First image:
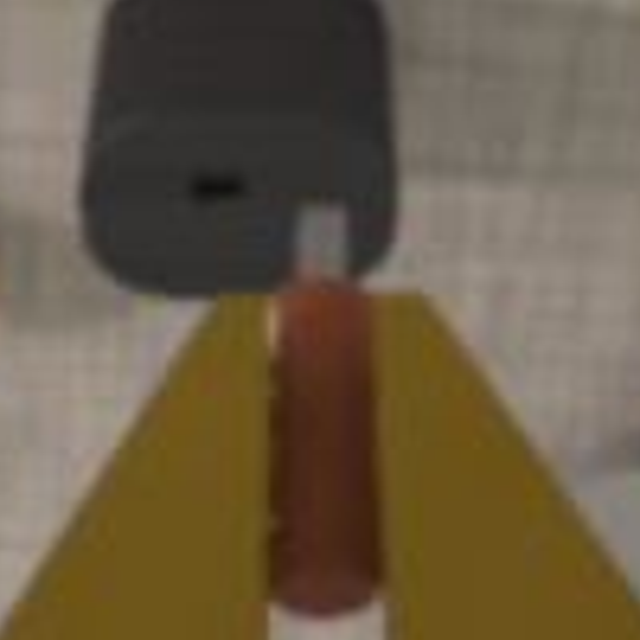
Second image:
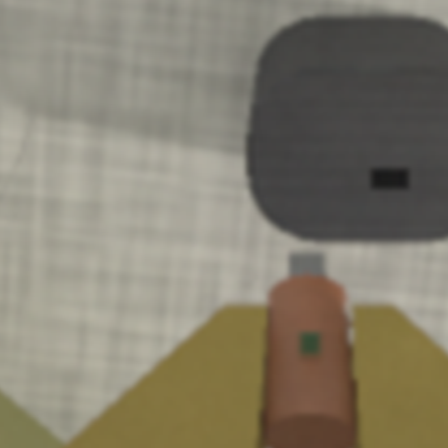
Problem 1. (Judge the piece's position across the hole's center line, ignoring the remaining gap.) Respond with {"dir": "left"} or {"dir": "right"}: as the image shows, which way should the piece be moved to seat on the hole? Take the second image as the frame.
{"dir": "right"}
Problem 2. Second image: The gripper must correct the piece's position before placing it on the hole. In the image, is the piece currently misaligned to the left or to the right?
To the left
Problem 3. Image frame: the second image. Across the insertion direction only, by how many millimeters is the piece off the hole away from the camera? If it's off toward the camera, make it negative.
+5 mm
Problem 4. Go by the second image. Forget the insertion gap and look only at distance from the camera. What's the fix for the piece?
Move it toward the camera.
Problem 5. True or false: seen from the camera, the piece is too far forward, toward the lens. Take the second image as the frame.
False
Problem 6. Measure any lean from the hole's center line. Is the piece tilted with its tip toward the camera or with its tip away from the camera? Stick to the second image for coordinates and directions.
It's tilted 2° with its tip away from the camera.
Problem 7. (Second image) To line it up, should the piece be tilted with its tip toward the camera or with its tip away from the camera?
Tilt it 2° with its tip toward the camera.
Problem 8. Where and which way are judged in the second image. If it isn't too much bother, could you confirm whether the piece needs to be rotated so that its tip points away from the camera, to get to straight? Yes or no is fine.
No
